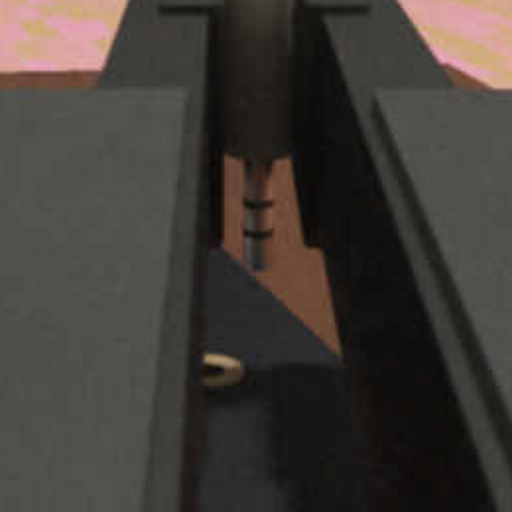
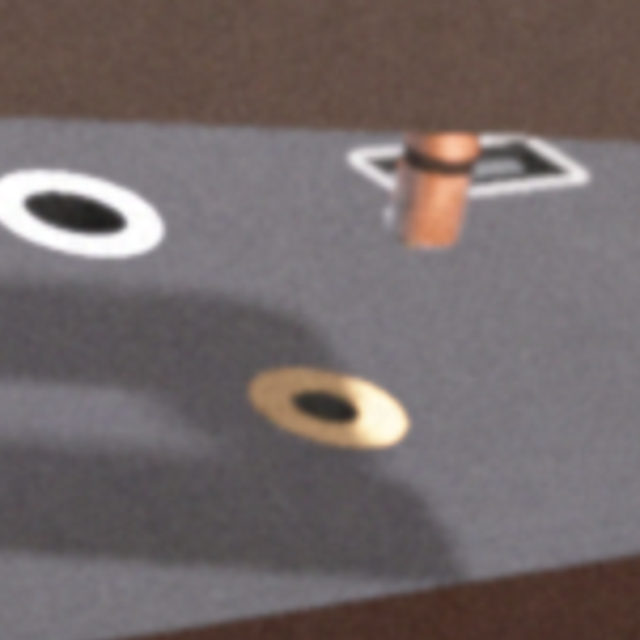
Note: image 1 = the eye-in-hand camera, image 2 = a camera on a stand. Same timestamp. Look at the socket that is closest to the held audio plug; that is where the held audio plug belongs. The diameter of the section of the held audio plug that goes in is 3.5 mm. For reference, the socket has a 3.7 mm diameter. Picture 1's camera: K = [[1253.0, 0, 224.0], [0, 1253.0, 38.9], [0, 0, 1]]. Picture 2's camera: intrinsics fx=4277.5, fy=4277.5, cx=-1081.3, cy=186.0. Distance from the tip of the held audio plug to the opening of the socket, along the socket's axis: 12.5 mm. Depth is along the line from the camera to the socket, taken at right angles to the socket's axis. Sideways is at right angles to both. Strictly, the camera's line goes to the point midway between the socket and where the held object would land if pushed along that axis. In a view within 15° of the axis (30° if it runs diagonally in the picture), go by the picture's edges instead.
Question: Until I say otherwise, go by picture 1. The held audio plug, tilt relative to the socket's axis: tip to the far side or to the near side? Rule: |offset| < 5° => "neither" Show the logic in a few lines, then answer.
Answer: Tip at (257, 268)
30 mm back along its center line: (259, 9)
If it were straight, that would be at (266, 7)
The difference has a component of 2.0 px to the near side
At about 1.54 px/mm, that's 2.0 / 1.54 = 1.3 mm
Its top leans asin(1.3 / 30) = 2° that way, so its tip points to the far side
Answer: neither
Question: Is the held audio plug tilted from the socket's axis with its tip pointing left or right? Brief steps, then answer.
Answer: Tip at (257, 268)
30 mm back along its center line: (259, 9)
If it were straight, that would be at (266, 7)
The difference has a component of 7.4 px left
At about 9.24 px/mm, that's 7.4 / 9.24 = 0.8 mm
Its top leans asin(0.8 / 30) = 2° that way, so its tip points right
Answer: Right
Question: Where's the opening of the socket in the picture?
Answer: (209, 370)
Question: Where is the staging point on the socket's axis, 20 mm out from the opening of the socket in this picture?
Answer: (214, 204)
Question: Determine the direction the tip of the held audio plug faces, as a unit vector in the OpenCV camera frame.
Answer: [0.00, 0.97, 0.23]
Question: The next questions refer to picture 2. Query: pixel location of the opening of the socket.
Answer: (326, 407)
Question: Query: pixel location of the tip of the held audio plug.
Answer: (420, 239)
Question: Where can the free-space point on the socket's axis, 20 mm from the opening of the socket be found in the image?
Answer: (423, 58)
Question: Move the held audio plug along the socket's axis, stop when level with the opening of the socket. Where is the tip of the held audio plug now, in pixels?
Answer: (358, 458)
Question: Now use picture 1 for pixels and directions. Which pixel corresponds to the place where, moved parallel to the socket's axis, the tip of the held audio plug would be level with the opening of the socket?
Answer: (254, 371)
